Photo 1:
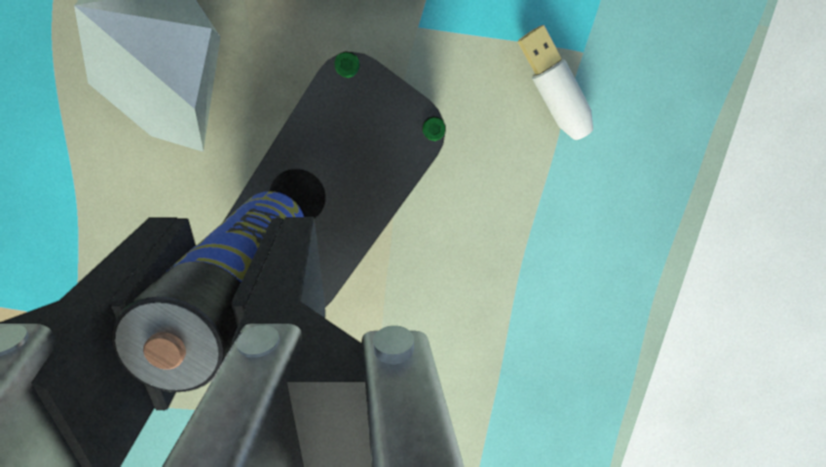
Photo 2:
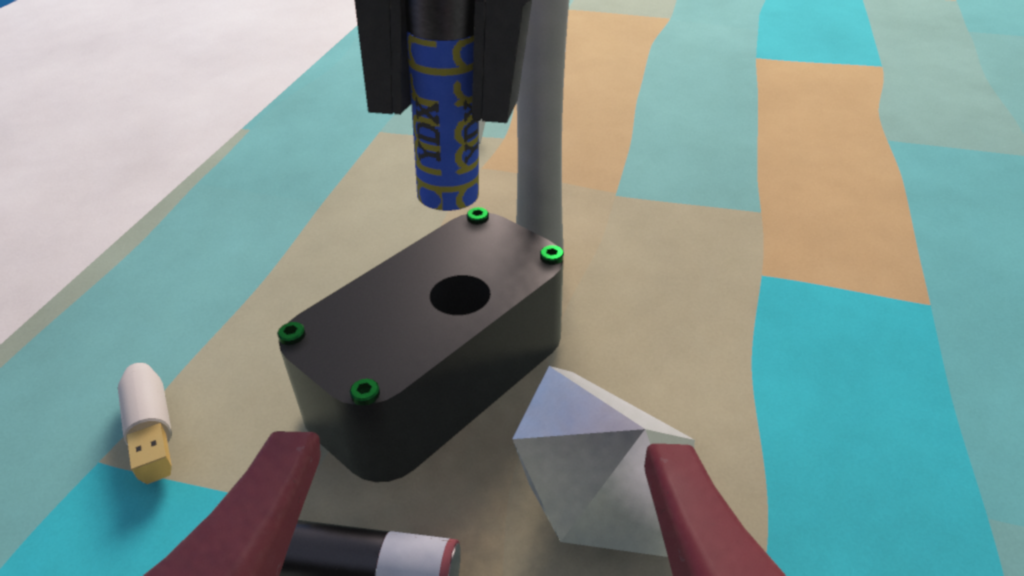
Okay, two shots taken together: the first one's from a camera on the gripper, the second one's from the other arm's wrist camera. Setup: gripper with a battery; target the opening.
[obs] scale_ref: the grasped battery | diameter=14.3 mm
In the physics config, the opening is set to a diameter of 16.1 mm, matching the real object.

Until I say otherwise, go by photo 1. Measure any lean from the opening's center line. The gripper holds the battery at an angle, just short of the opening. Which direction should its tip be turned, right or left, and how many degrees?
Left, 2.5 degrees
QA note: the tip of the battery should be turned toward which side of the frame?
Left
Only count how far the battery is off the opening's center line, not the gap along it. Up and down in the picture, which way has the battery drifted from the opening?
Up
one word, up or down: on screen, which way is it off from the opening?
up
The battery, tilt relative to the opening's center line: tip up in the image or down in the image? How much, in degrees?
Up, 2.5 deg
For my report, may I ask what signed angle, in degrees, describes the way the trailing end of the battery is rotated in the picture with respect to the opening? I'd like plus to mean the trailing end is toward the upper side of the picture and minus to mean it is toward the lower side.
-2.5°
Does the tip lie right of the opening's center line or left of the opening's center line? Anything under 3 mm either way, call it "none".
none
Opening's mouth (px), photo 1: (297, 196)
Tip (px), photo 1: (273, 222)
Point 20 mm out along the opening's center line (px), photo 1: (283, 214)
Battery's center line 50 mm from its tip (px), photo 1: (167, 348)
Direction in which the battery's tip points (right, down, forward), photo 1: [0.00, -0.34, 0.94]
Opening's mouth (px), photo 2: (460, 294)
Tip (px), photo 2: (448, 195)
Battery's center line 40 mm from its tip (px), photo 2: (442, 20)
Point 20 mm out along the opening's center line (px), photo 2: (454, 233)
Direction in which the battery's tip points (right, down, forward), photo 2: [-0.03, 0.78, 0.62]
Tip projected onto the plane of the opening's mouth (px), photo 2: (457, 298)
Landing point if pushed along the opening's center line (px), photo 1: (298, 191)
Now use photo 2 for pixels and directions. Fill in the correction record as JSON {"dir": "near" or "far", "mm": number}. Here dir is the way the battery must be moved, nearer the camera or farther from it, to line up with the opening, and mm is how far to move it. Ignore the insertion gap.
{"dir": "far", "mm": 1.4}
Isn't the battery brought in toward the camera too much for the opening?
Yes
